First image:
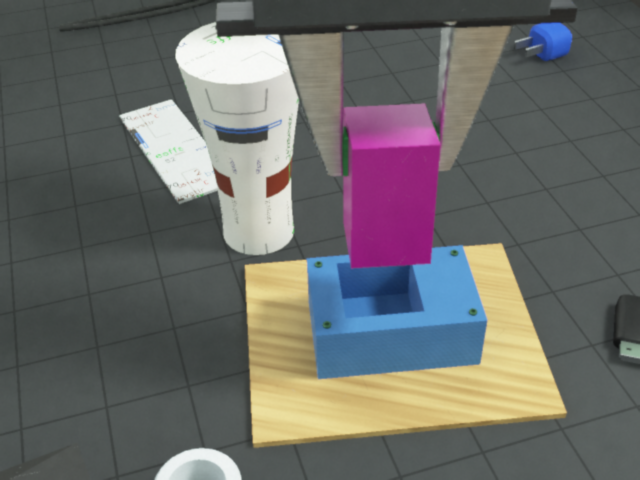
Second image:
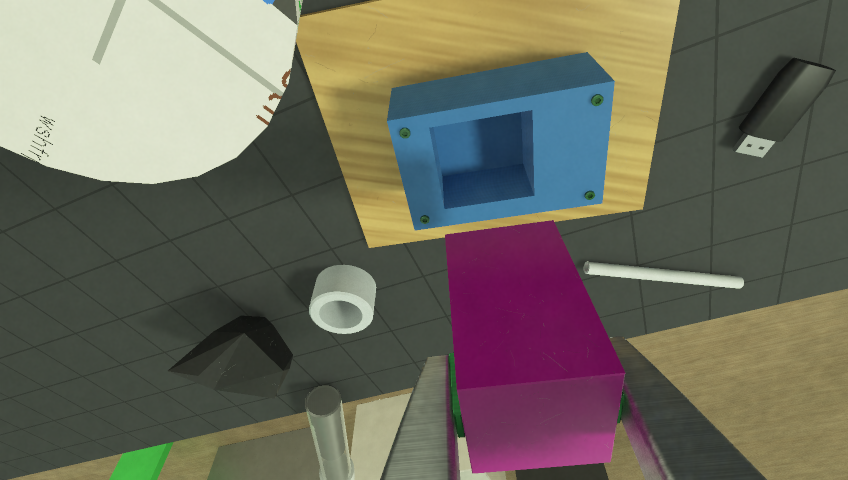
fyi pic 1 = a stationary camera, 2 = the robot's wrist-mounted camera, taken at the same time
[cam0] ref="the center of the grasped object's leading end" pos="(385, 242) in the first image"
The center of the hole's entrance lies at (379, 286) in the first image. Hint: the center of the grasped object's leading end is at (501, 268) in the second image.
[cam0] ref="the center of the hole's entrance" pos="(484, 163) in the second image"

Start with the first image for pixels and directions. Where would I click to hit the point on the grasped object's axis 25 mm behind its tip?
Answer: (387, 194)
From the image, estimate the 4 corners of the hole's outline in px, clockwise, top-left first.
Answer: (336, 263), (410, 257), (424, 311), (345, 318)
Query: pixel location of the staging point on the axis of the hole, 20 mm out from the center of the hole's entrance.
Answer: (380, 256)
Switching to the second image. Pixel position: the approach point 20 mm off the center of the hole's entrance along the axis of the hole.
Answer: (491, 193)
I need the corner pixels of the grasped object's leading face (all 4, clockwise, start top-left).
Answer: (444, 233), (553, 219), (552, 299), (456, 310)
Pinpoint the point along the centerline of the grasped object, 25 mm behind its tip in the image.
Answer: (514, 323)
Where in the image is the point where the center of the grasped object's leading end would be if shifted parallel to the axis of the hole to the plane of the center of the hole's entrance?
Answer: (486, 196)
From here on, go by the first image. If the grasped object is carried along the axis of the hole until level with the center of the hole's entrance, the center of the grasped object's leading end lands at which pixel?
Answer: (382, 309)
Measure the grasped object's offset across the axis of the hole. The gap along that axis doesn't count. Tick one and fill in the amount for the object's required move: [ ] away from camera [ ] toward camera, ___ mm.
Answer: Away from camera, 15 mm
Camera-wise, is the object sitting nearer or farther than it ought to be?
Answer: nearer
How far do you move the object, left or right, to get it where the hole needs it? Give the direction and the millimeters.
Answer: 2 mm left
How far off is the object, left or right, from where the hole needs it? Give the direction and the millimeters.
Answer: 2 mm right
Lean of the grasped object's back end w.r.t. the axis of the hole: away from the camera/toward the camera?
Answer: Away
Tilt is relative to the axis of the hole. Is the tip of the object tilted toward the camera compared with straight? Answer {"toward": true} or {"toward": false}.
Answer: {"toward": true}
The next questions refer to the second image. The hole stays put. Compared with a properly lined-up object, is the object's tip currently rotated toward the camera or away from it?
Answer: The tip is rotated 5° away from the camera.
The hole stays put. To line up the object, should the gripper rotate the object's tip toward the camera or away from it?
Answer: Rotate the tip 5° toward the camera.
